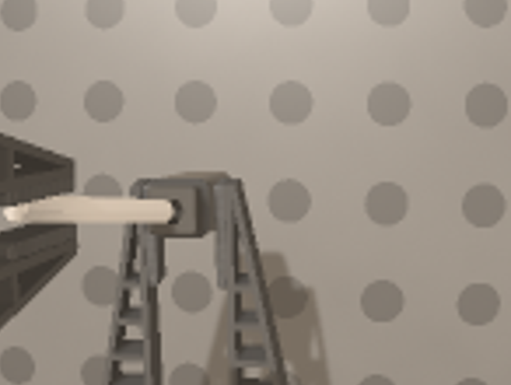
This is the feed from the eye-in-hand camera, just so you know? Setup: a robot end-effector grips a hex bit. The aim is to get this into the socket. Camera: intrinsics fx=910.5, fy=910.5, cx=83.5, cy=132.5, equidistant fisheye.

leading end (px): (163, 210)
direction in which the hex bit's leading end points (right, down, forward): [0.52, 0.08, 0.85]
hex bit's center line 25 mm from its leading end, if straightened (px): (129, 223)
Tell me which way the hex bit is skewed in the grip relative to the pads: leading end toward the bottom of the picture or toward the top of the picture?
down
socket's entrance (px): (170, 211)
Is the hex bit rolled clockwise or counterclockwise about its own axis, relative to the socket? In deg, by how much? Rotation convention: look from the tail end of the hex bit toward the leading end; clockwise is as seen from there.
Unclear from this view: probably between 14° clockwise and 21° counterclockwise. A closer look or another angle would help.
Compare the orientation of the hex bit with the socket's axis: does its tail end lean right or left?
left
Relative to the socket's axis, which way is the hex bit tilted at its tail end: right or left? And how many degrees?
13° left
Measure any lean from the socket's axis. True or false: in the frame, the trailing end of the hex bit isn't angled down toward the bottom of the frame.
True
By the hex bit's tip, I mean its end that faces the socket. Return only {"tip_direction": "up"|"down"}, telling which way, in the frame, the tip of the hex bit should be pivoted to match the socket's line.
{"tip_direction": "up"}
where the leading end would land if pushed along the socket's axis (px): (164, 210)
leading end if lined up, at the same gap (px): (170, 211)
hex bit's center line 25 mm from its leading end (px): (101, 209)
